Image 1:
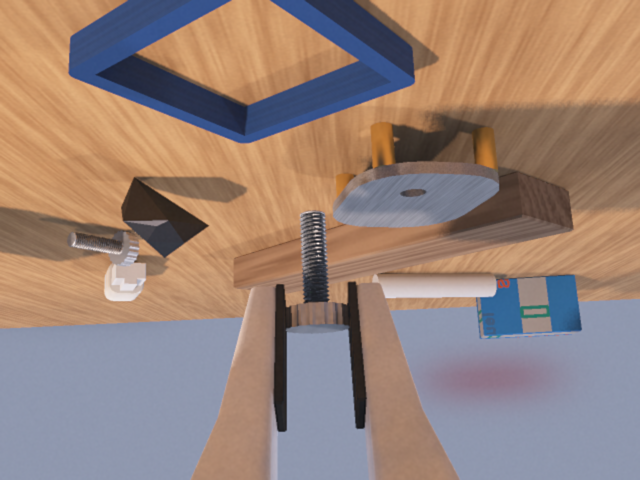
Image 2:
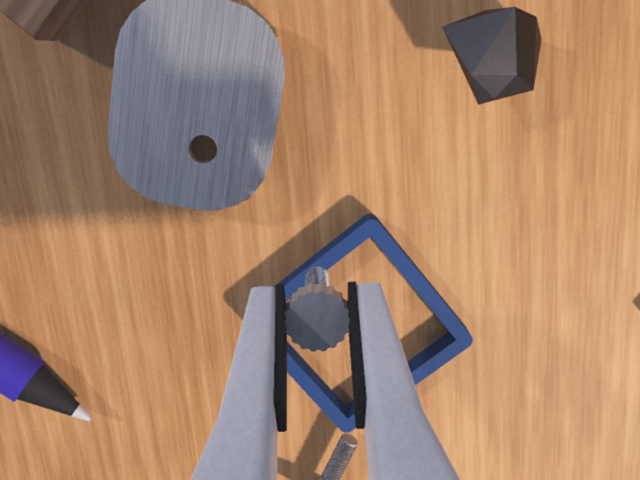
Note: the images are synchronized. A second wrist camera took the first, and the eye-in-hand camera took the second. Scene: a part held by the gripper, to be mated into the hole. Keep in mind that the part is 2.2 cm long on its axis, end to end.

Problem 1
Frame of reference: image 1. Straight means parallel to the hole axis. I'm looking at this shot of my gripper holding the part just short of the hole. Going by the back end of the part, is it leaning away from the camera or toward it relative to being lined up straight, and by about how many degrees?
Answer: Toward the camera, 2.3°
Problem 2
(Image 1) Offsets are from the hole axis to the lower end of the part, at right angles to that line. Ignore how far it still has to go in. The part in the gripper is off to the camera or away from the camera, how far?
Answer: To the camera, 28.0 mm.
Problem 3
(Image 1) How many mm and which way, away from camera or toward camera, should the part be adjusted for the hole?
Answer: 28.0 mm away from the camera.
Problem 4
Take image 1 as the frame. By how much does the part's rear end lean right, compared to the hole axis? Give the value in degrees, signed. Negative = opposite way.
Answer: 0.5
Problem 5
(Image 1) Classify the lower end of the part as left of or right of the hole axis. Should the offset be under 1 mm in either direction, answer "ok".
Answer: left
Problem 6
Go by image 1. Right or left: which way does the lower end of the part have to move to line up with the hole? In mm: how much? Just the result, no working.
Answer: 21.2 mm right
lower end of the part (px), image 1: (312, 213)
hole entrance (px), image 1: (413, 192)
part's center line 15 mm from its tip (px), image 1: (316, 291)
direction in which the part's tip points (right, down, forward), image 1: [-0.05, -0.96, 0.27]
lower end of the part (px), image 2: (316, 276)
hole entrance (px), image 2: (202, 149)
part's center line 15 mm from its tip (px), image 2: (317, 306)
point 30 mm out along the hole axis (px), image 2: (175, 174)
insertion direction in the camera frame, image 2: [-0.01, -0.28, 0.96]
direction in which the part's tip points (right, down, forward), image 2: [-0.01, -0.32, 0.95]
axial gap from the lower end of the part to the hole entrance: 11.5 mm
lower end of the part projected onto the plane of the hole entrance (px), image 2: (316, 260)
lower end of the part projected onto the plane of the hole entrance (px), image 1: (310, 157)
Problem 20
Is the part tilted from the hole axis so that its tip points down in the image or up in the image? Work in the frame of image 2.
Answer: up
